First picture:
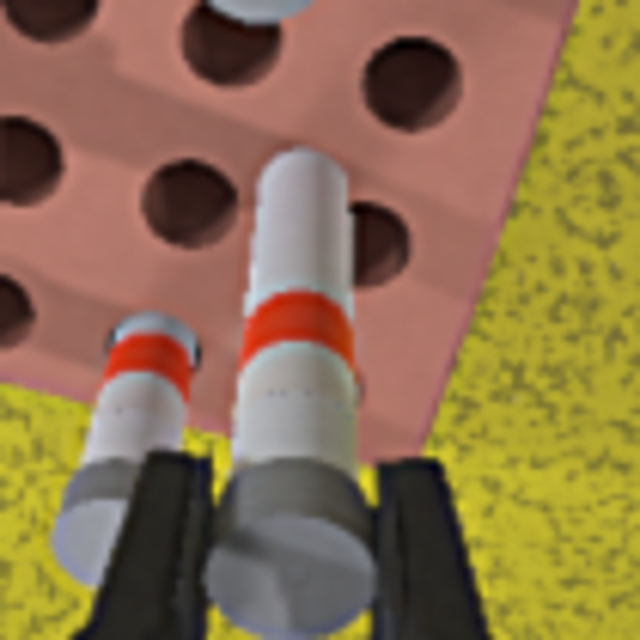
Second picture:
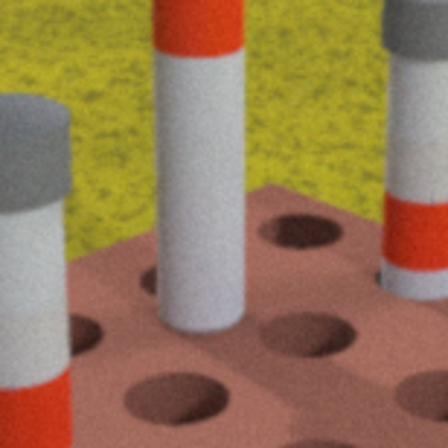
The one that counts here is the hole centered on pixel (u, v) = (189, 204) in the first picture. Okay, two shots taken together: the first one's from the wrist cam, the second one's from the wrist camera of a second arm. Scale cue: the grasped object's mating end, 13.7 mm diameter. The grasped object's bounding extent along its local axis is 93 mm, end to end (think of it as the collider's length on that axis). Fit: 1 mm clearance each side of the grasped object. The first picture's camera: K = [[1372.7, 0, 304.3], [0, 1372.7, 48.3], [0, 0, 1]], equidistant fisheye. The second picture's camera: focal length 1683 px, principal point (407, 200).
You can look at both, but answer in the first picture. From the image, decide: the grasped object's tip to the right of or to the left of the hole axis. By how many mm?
right, 17.3 mm

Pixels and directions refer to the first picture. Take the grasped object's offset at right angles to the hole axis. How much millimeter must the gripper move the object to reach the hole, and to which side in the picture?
17.3 mm to the left

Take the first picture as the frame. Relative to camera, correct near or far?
Far

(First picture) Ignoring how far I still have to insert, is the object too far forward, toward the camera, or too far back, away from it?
It's too far forward.

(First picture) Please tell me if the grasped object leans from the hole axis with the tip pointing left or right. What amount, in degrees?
0.0°
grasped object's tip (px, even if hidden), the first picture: (303, 187)
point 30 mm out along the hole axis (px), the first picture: (170, 297)
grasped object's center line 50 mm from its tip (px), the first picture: (298, 355)
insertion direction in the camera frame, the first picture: [0.01, -0.32, 0.95]
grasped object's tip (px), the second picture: (201, 315)
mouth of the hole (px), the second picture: (308, 334)
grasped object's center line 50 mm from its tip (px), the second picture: (197, 17)
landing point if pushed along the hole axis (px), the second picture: (201, 316)
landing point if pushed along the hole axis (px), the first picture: (303, 187)
